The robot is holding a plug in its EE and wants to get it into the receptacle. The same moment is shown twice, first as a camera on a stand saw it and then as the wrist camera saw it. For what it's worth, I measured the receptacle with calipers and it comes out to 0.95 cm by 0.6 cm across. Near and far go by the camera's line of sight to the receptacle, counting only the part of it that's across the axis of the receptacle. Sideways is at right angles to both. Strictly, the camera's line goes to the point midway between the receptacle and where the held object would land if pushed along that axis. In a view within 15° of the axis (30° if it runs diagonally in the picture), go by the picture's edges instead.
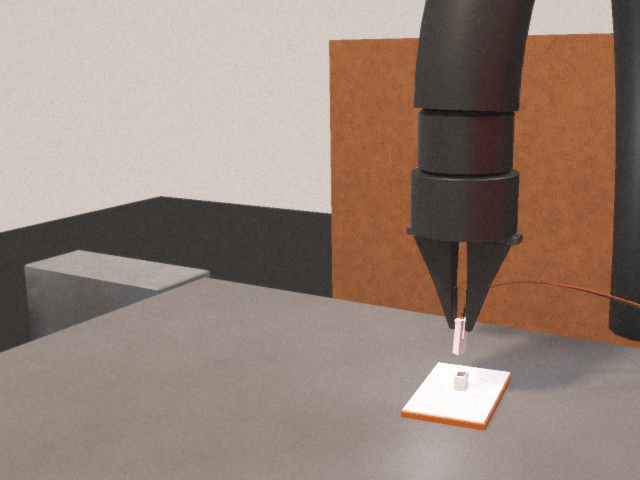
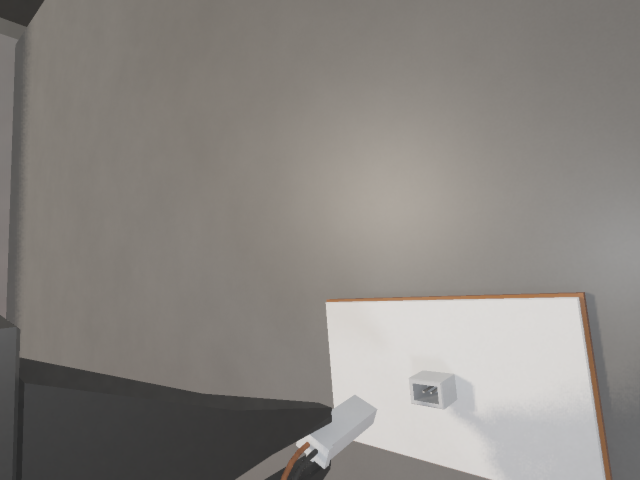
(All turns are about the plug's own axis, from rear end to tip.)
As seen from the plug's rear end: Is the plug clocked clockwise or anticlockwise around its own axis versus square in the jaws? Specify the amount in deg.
17 deg clockwise
